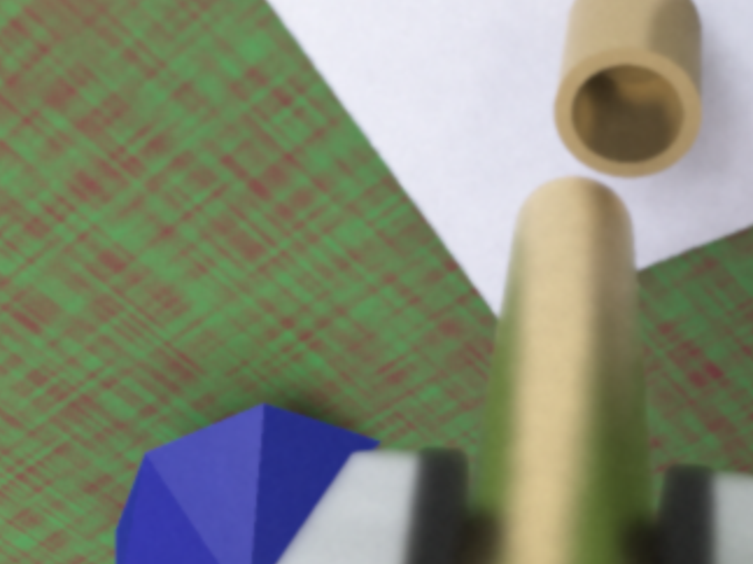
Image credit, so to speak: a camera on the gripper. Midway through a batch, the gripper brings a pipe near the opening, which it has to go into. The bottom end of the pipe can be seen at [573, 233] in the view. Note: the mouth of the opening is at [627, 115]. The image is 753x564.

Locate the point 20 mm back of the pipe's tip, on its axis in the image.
[569, 329]
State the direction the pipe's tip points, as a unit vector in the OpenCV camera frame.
[0.00, -0.44, 0.90]
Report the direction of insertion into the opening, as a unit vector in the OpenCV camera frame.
[0.05, -0.67, 0.74]
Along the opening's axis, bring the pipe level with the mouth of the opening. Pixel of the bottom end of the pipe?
[588, 103]
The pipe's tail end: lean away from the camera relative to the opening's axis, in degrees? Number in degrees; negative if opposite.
-17
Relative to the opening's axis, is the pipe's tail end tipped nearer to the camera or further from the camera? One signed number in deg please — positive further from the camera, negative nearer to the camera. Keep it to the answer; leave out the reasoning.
-17
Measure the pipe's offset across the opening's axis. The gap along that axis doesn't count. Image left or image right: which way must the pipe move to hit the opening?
Image right
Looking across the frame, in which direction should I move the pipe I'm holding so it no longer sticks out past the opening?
To the right.
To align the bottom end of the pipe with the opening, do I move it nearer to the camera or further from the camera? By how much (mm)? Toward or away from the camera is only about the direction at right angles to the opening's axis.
0.8 mm further
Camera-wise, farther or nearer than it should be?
Nearer
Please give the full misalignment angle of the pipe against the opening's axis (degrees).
17
